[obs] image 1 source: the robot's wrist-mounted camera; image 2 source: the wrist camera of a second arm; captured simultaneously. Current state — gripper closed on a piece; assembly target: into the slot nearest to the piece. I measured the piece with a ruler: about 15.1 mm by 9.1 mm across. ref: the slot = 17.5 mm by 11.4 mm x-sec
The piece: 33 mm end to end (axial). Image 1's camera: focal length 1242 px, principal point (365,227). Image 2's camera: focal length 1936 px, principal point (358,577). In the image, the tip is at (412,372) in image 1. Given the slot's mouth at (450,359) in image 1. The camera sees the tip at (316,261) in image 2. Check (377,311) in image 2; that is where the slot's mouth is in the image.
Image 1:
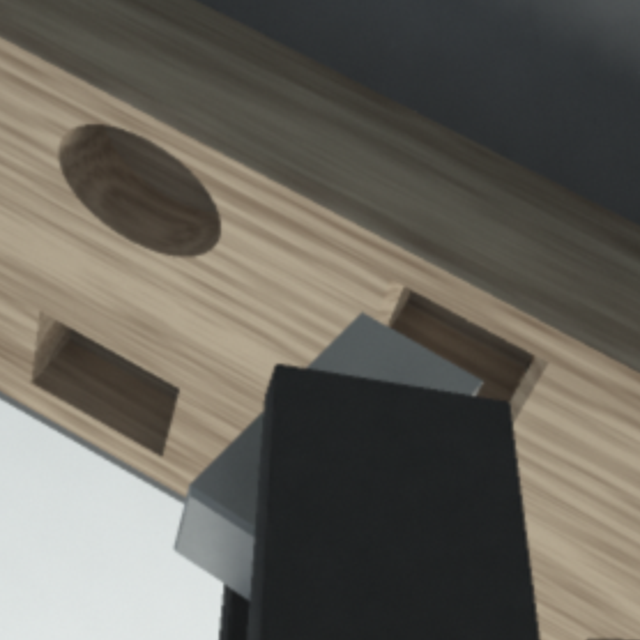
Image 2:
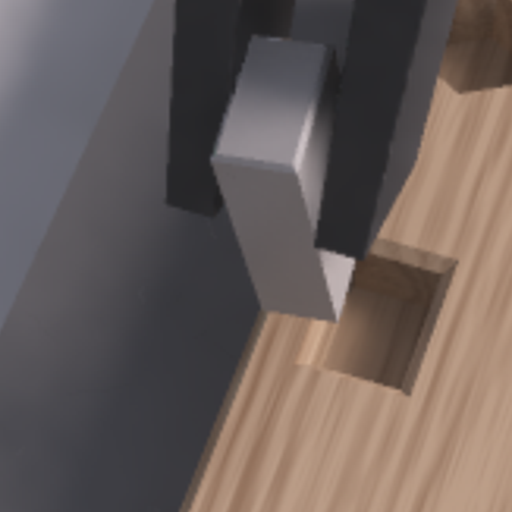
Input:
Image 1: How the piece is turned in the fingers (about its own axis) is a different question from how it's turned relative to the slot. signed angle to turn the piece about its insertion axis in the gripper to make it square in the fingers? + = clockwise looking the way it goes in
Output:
+4°
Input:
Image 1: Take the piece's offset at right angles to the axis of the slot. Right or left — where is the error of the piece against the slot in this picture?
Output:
Left
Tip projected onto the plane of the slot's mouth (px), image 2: (315,312)
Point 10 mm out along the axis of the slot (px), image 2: (380,266)
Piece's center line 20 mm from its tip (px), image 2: (291,170)
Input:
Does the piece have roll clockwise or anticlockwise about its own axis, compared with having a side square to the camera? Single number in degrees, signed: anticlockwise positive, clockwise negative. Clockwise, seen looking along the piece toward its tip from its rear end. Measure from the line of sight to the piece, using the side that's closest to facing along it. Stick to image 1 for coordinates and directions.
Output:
15
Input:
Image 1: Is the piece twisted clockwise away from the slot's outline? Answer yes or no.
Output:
No
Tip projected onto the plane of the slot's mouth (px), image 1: (448,311)
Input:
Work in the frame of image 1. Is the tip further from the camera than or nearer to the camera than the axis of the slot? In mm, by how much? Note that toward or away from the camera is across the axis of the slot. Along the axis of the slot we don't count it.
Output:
6.9 mm nearer
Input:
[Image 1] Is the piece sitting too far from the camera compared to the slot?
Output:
No
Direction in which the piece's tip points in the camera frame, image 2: [0.11, 0.33, 0.94]
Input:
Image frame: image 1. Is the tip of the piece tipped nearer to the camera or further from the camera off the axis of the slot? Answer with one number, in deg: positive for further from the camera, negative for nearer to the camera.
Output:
6
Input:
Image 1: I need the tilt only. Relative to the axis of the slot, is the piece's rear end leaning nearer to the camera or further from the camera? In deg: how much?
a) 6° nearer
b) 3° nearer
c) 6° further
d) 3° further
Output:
a
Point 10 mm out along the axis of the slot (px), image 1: (418,414)
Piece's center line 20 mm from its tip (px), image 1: (321,478)
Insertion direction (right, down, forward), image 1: [0.41, -0.56, 0.72]
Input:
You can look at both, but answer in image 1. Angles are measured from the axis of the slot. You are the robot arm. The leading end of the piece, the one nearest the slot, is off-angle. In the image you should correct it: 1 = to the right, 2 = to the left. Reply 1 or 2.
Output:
2
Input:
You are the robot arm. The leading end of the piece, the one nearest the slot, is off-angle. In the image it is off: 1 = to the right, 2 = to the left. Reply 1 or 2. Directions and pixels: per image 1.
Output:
1
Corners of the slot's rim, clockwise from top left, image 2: (355,241), (443,266), (401,383), (310,357)
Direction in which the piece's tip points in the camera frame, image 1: [0.47, -0.42, 0.77]
